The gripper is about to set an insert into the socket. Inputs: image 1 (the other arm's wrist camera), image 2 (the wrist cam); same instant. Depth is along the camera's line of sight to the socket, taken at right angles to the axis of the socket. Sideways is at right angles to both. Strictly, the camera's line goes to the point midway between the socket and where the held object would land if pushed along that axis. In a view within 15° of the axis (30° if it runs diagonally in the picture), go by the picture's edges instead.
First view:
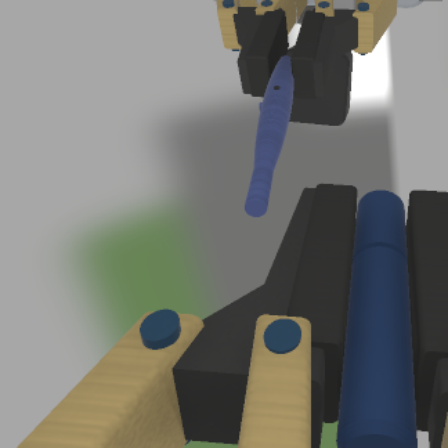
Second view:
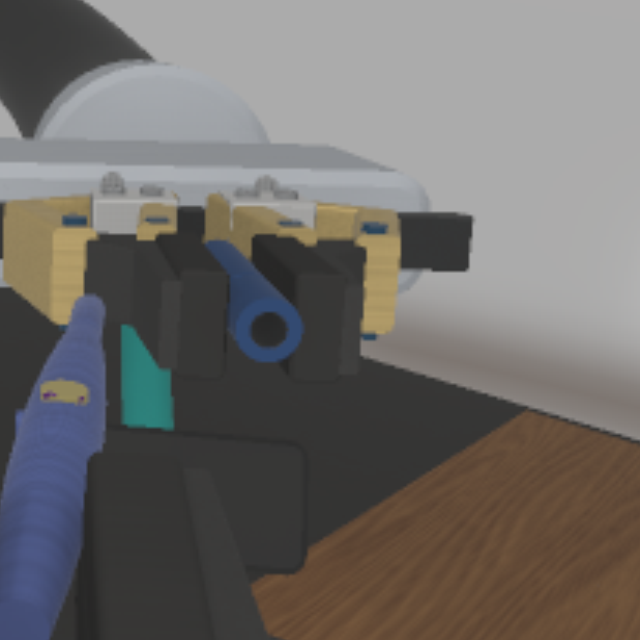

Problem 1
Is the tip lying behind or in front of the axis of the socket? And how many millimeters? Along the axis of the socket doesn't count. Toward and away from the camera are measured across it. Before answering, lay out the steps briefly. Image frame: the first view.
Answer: The first view: tip at [255, 208], socket at [380, 209]
The second view: tip at [89, 309], socket at [268, 330]
Let g be the gap along the axis, d the offset away from the first view's camera, and s the offset to the right in the first view
s ≈ -25.6 mm
In the first view it looks -0.6 mm out along the axis: 0.61 g - 0.77 d - 0.16 s = -0.6
In the second view it looks -18.4 mm across the axis (right is positive): 0.52 d + 0.85 s = -18.4
Solving: g = 0.5 mm, d = 6.5 mm
Answer: Behind, 6.5 mm

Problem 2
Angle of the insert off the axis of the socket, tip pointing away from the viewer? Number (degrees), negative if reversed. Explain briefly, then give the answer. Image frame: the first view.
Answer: Tip at [255, 208]
50 mm back along its center line: [277, 101]
If it were straight, that would be at [296, 106]
The difference has a component of 1.7 px toward the viewer
At about 2.91 px/mm, that's 1.7 / 2.91 = 0.6 mm
Its back end leans asin(0.6 / 50) = 1° that way, so its tip points away from the viewer
Answer: 1

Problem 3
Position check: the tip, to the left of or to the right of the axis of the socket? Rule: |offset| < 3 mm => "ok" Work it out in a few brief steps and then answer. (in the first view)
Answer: Tip at [255, 208], socket at [380, 209]
Gap along the axis ≈ 0.6 mm
Pushed straight in, it lands at [255, 210]
Its miss has a component of 123.0 px to the left
Scale that way ≈ 4.81 px/mm
Offset = 123.0 / 4.81 = 25.6 mm
Answer: Left

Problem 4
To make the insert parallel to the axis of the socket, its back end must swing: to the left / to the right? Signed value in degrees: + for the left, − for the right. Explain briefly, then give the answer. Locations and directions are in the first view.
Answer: Tip at [255, 208]
50 mm back along its center line: [277, 101]
If it were straight, that would be at [296, 106]
The difference has a component of 19.3 px to the left
At about 3.27 px/mm, that's 19.3 / 3.27 = 5.9 mm
Its back end leans asin(5.9 / 50) = 7° that way, so its tip points to the right
Answer: -7

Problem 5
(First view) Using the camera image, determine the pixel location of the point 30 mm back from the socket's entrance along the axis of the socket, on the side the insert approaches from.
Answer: [382, 137]

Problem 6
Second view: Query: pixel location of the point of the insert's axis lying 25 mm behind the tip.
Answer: [76, 366]

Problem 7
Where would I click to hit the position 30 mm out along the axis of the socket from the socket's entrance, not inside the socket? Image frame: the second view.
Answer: [324, 399]

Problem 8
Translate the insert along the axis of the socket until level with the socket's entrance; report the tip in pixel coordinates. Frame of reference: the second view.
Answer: [89, 308]
